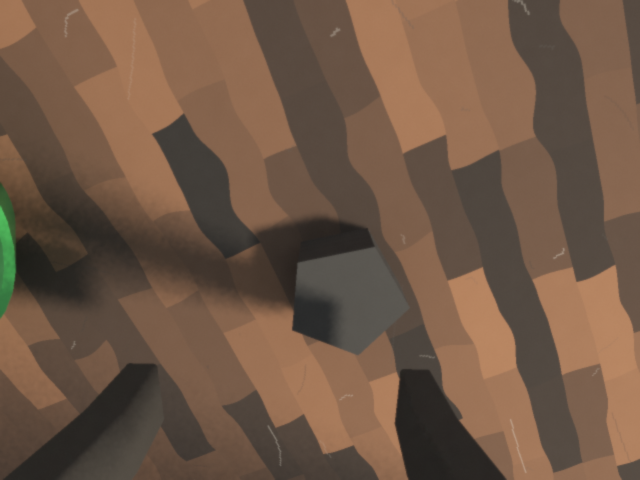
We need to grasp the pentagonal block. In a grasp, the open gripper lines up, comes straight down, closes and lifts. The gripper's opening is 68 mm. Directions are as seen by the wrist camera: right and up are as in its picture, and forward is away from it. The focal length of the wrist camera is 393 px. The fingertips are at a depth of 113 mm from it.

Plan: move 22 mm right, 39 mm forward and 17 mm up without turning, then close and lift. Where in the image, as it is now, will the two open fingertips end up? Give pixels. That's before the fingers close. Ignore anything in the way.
(259, 310) and (435, 314)

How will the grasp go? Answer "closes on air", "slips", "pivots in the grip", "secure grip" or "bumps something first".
secure grip

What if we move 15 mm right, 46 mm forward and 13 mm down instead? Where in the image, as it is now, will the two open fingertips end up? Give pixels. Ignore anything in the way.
(244, 379) and (412, 383)

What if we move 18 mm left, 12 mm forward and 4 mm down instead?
(120, 391) and (334, 396)

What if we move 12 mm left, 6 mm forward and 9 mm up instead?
(127, 355) and (353, 360)

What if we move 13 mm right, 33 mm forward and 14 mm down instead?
(231, 397) and (414, 401)

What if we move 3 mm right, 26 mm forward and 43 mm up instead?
(200, 242) and (392, 246)

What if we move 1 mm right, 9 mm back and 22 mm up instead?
(152, 323) and (408, 329)

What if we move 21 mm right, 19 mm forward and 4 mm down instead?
(246, 384) and (449, 388)
